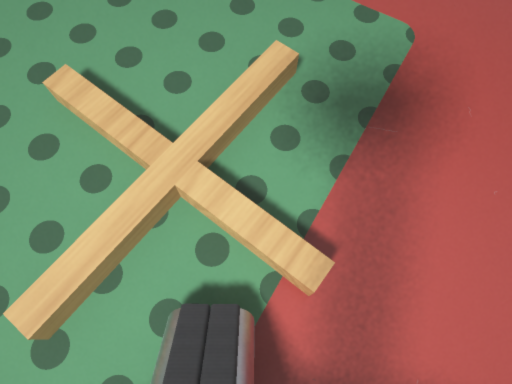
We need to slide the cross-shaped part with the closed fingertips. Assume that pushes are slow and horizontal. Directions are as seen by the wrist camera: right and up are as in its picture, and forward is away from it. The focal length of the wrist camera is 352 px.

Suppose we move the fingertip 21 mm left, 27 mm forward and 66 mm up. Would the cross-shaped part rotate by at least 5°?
No

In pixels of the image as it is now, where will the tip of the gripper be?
(172, 151)
